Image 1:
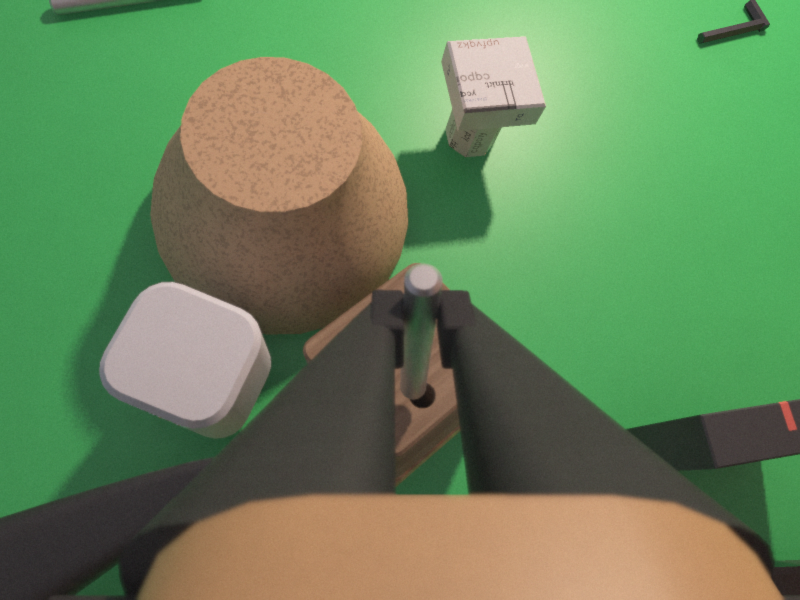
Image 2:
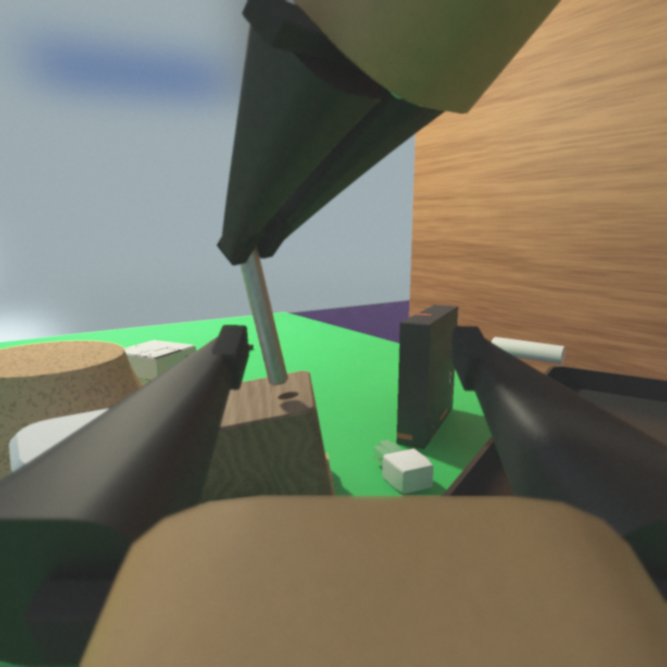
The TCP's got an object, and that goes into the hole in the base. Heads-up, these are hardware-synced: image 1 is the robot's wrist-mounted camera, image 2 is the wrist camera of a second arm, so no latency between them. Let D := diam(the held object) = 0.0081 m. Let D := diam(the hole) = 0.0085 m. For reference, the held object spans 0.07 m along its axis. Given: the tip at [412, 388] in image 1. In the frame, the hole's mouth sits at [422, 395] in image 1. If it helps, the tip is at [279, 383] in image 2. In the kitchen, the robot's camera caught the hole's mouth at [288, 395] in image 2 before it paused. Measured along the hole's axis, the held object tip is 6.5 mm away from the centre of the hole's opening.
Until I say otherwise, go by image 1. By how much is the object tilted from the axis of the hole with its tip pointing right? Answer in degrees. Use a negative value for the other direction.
1

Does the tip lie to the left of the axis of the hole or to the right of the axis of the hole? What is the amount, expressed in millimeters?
3 mm left

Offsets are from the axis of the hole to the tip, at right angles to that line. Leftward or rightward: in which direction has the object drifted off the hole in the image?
Leftward

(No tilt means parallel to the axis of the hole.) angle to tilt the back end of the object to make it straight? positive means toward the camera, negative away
+3°
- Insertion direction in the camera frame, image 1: [-0.02, 0.42, 0.91]
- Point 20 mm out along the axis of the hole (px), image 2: [278, 348]
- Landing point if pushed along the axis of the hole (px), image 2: [282, 398]
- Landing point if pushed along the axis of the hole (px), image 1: [412, 393]

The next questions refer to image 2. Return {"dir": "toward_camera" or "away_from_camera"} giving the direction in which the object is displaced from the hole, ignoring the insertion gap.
{"dir": "toward_camera"}

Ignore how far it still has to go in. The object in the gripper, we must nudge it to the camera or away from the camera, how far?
Away from the camera, 2 mm.
